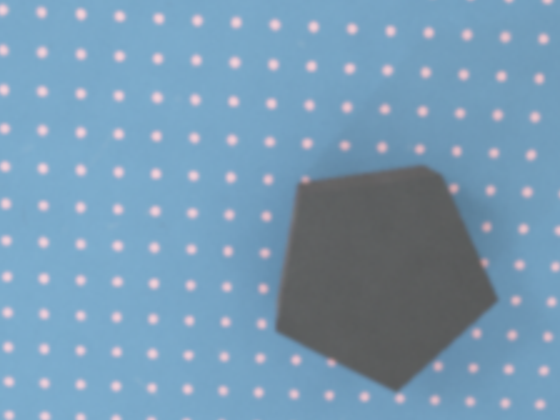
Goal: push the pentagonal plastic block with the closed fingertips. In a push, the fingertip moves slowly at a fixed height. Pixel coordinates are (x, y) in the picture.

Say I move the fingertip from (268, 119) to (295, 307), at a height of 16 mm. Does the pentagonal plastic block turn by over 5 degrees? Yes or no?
Yes
